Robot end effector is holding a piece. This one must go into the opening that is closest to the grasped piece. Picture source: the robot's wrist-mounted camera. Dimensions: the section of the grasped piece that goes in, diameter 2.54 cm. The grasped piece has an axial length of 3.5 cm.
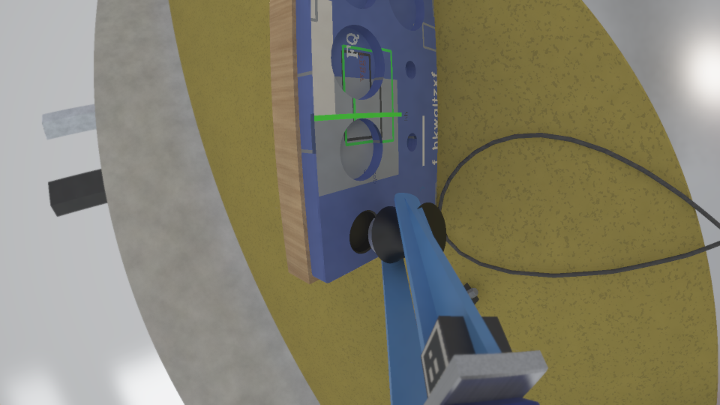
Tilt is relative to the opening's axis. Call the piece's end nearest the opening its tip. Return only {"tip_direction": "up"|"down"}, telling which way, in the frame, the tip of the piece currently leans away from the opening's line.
{"tip_direction": "down"}
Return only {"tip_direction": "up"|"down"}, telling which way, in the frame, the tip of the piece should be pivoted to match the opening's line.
{"tip_direction": "up"}
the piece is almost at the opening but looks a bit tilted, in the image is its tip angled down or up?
its tip is angled down.
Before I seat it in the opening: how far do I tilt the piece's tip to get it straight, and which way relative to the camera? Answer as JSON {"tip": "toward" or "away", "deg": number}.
{"tip": "toward", "deg": 8.5}
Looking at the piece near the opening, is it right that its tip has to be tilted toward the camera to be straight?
Yes
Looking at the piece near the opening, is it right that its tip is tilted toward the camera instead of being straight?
No
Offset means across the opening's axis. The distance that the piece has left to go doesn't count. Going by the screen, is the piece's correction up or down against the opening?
The correction is down on the screen.
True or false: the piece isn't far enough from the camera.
False
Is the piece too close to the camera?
No.
